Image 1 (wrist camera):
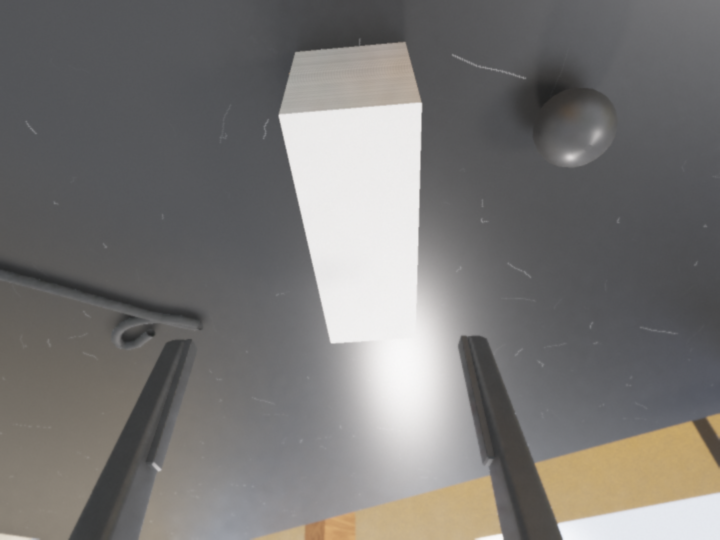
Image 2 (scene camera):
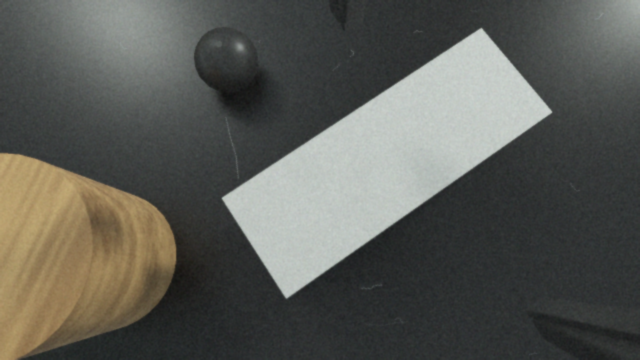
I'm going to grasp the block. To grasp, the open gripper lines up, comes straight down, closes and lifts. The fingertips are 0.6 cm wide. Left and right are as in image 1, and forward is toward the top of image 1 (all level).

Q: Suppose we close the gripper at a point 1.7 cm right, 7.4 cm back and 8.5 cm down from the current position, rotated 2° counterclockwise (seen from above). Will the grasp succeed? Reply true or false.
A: false
